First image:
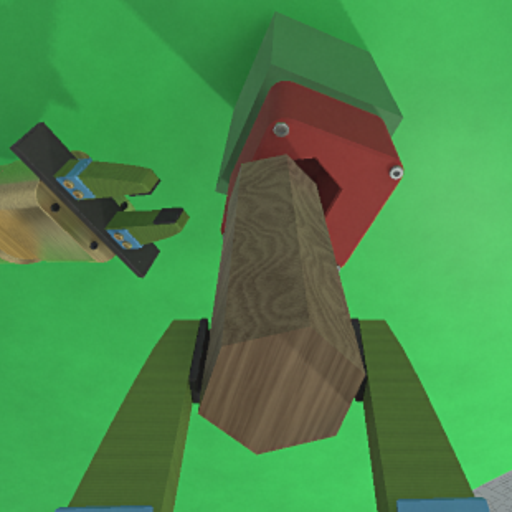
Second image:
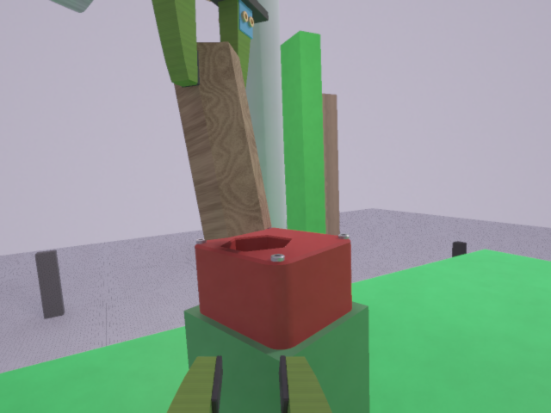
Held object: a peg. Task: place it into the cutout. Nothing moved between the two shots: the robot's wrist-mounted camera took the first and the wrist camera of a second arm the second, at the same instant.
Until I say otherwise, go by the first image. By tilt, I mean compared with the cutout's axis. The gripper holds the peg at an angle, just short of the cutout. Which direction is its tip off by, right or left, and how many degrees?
Left, 3 degrees

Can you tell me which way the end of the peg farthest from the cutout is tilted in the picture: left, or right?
Right

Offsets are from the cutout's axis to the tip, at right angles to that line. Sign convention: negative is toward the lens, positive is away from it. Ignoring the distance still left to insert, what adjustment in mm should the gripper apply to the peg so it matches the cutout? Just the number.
6

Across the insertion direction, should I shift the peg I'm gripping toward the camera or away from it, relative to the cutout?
I should shift it away from the camera.

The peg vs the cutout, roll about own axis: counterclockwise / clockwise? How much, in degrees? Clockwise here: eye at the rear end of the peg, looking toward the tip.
counterclockwise, 5°

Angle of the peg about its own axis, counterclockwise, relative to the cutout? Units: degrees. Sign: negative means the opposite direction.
+5

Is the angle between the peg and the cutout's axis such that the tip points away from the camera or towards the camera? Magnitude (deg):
away, 10°
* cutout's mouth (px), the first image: (296, 193)
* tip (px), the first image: (272, 193)
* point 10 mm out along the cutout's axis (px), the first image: (296, 207)
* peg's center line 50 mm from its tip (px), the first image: (275, 263)
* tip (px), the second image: (239, 233)
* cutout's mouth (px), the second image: (257, 242)
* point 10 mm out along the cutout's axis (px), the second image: (256, 225)
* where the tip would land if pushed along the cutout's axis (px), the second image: (240, 246)
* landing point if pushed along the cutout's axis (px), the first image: (272, 183)

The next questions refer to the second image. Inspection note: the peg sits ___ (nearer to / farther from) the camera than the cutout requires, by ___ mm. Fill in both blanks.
Nearer to, 7 mm

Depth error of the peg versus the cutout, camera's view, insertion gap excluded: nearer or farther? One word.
nearer

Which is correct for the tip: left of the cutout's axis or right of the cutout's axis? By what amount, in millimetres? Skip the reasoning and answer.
left, 10 mm

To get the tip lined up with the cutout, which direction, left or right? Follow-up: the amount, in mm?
right, 10 mm
